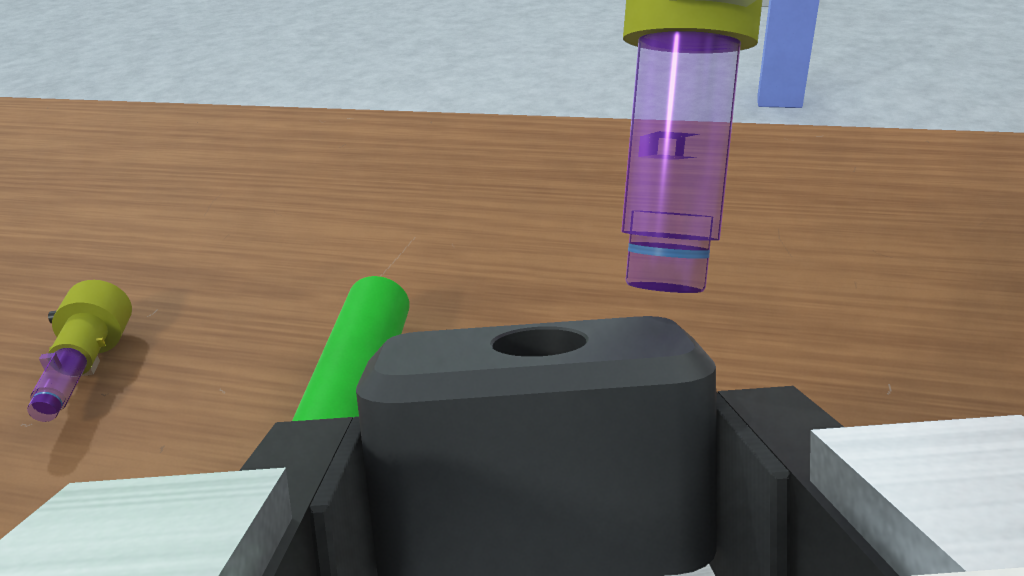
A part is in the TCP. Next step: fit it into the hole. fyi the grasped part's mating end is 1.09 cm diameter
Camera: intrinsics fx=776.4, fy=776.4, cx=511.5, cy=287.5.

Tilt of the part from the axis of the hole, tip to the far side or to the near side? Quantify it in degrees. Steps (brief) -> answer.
If it were straight, the part would be seen about 76° from end-on
It's seen about 83° from end-on
Its tail end leans 83 - 76 = 7° to the far side, so its tip points to the near side
Answer: Near side, 7 degrees

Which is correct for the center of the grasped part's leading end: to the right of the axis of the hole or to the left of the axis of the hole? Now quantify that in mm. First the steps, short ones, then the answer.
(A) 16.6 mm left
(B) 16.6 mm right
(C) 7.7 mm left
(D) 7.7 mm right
Tip at (664,287), hole at (539,340)
Gap along the axis ≈ 3.3 mm
Pushed straight in, it lands at (665,310)
Its miss has a component of 127.0 px right
Scale that way ≈ 7.64 px/mm
Offset = 127.0 / 7.64 = 16.6 mm
Answer: B

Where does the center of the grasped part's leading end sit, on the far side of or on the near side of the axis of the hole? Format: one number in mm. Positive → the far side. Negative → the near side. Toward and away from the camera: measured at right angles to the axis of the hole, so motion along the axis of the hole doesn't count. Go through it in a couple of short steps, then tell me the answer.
Tip at (664,287), hole at (539,340)
Gap along the axis ≈ 3.3 mm
Pushed straight in, it lands at (665,310)
Its miss has a component of 26.6 px to the far side
Scale that way ≈ 2.16 px/mm
Offset = 26.6 / 2.16 = 12.3 mm
Answer: 12.3

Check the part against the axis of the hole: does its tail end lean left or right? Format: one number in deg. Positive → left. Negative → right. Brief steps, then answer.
Tip at (664,287)
30 mm back along its center line: (687,62)
If it were straight, that would be at (660,60)
The difference has a component of 28.6 px right
At about 7.83 px/mm, that's 28.6 / 7.83 = 3.7 mm
Its tail end leans asin(3.7 / 30) = 7° that way, so its tip points left
Answer: -7

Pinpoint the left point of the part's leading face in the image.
(627,284)

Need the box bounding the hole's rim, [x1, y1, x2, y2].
[492, 327, 586, 355]

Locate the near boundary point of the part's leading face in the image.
(668,292)

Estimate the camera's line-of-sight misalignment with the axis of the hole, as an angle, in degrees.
73 degrees

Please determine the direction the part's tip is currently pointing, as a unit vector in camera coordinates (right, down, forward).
[-0.07, 0.99, 0.13]

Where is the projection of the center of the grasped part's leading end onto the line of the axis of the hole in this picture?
(537,315)
